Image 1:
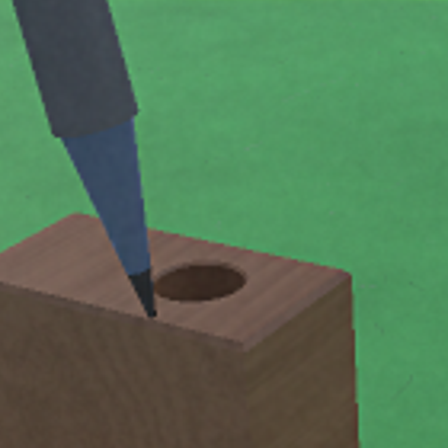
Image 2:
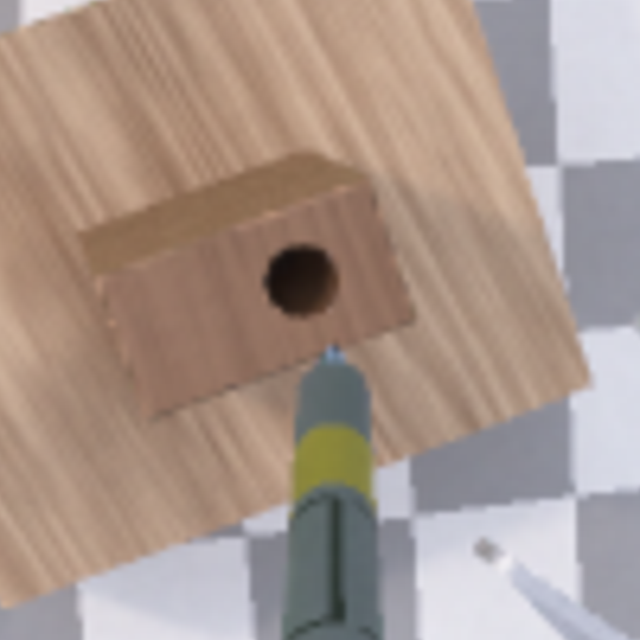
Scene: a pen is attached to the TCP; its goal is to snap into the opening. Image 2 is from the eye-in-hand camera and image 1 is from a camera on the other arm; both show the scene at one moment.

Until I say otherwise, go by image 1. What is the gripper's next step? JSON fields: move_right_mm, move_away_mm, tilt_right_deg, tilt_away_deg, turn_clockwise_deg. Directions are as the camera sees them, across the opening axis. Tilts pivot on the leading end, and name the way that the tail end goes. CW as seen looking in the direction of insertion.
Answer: {"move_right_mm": 5.7, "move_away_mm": 9.0, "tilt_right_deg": 10, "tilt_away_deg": -5, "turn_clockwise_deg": 0}
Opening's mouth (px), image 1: (198, 280)
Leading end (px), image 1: (152, 316)
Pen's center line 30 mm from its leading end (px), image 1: (78, 64)
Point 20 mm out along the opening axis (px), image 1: (185, 121)
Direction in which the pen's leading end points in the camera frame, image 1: [0.25, 0.93, 0.28]
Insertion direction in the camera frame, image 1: [0.06, 0.93, 0.37]
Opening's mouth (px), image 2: (302, 282)
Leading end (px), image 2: (333, 346)
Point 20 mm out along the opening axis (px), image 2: (326, 303)
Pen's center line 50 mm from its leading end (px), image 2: (333, 461)
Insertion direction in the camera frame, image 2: [-0.18, -0.16, 0.97]
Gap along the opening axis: 0.3 mm
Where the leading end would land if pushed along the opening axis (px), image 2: (333, 346)
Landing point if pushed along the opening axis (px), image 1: (152, 318)
